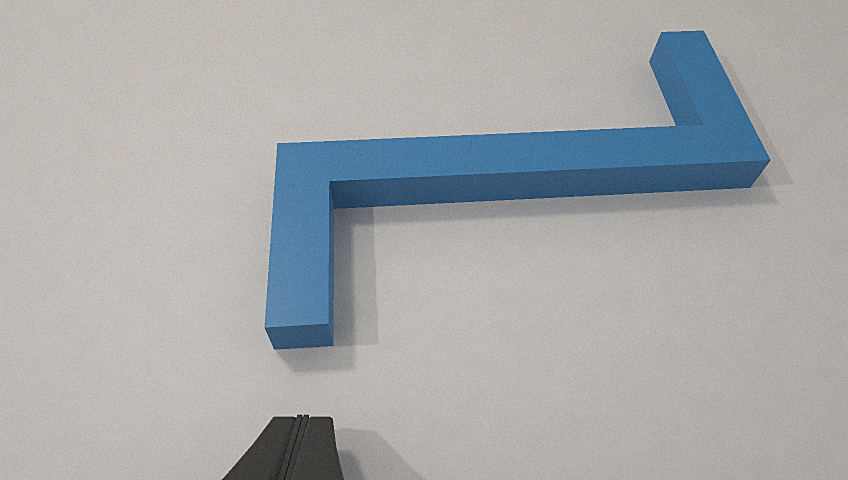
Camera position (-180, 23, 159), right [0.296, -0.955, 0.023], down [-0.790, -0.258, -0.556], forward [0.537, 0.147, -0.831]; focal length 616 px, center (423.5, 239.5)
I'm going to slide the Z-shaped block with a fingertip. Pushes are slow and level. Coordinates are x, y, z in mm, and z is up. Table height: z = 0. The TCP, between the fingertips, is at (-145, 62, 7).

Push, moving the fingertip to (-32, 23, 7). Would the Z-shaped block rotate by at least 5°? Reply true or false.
false

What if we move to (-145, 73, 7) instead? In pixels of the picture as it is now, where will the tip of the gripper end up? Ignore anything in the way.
(259, 415)
